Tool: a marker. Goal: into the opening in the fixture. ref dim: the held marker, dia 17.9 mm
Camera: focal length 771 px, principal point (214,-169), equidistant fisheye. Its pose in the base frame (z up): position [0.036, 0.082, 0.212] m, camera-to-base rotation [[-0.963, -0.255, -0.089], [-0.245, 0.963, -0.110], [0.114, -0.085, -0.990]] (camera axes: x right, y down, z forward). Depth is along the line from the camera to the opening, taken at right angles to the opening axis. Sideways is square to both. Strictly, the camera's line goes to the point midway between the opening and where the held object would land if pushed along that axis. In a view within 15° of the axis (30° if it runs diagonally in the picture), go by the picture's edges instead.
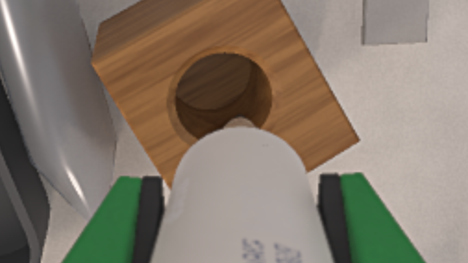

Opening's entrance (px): (225,101)
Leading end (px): (239,118)
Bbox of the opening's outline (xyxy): [175, 54, 273, 148]
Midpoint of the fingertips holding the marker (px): (241,205)
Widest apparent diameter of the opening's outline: 99 px
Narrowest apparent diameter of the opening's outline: 93 px
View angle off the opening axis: 16.8 deg
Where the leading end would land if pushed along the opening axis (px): (225,91)
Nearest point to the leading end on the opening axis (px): (239,130)
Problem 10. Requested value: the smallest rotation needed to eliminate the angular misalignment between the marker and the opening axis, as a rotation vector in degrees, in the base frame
[-1, -9, 0]
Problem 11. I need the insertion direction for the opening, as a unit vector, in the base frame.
[0.00, 0.00, -1.00]
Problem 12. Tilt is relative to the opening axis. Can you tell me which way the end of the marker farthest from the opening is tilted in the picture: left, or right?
Left
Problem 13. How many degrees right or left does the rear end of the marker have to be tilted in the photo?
6.0° right.
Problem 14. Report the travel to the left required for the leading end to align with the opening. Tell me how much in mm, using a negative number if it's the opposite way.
+1.1
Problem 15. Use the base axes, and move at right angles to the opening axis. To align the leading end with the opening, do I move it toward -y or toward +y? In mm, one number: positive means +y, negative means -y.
+2.2
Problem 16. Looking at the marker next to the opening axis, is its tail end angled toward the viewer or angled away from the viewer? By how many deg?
6.5 deg toward
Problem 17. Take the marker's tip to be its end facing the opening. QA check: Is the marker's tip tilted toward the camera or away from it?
The tip is tilted 6.5° away from the camera.
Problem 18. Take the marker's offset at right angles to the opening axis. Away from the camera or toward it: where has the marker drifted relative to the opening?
Toward it
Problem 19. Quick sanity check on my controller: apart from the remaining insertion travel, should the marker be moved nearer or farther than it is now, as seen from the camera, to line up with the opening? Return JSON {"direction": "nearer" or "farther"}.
{"direction": "farther"}
